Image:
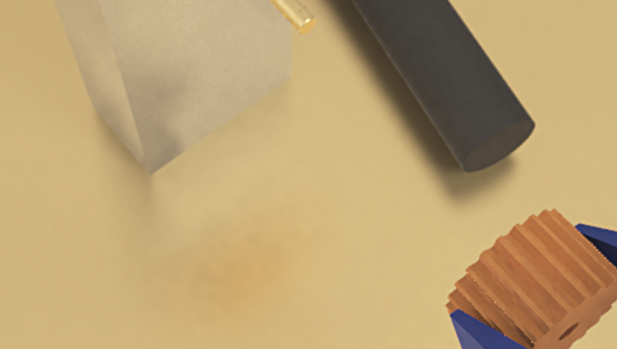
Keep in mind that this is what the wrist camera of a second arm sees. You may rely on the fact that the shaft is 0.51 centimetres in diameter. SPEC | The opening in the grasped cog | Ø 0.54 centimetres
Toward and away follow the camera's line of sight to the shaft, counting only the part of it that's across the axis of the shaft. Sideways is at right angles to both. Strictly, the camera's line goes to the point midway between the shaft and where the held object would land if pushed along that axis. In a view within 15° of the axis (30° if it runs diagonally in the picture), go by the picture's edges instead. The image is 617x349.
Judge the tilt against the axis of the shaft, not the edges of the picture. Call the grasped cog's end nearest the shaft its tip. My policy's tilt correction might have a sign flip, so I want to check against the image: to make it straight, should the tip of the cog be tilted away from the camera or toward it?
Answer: The tip should be tilted toward the camera.
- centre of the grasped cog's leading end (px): [502, 262]
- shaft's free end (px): [308, 26]
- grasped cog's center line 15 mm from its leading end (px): [551, 313]
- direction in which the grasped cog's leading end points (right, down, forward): [-0.57, -0.71, 0.40]
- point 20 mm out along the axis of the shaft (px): [363, 83]
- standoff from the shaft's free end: 72.2 mm
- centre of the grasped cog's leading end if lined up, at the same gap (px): [521, 247]
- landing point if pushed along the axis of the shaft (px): [291, 39]
